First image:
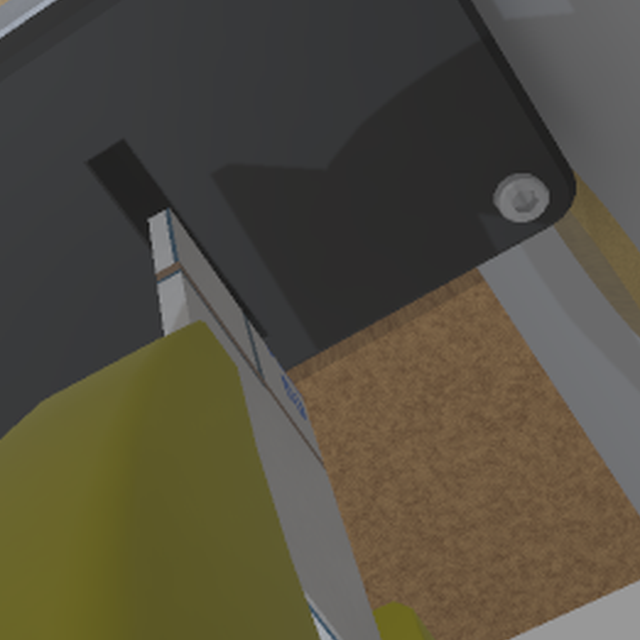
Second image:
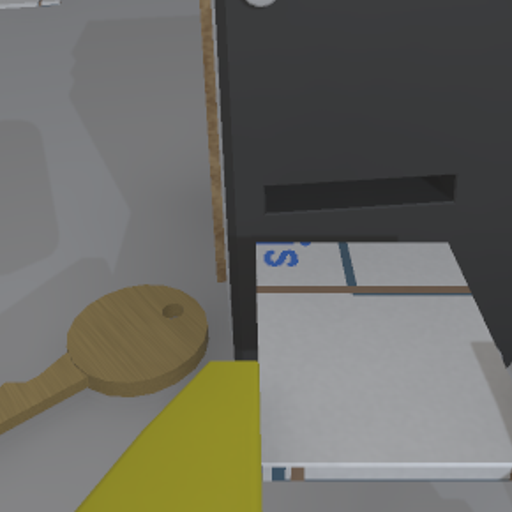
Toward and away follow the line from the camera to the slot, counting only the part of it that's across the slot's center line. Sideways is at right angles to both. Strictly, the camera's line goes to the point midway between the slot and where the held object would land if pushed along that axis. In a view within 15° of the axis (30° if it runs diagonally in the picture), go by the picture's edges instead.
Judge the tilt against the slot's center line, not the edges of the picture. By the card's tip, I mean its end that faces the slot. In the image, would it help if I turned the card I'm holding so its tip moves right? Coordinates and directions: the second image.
No
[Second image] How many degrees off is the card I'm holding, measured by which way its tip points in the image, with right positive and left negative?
3°
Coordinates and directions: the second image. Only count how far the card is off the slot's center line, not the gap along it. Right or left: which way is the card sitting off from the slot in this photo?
left
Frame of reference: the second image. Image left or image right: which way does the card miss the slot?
Image left
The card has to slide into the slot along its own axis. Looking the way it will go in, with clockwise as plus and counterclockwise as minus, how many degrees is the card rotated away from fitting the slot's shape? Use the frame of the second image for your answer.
+2°
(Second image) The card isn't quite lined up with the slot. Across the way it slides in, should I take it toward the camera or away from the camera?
toward
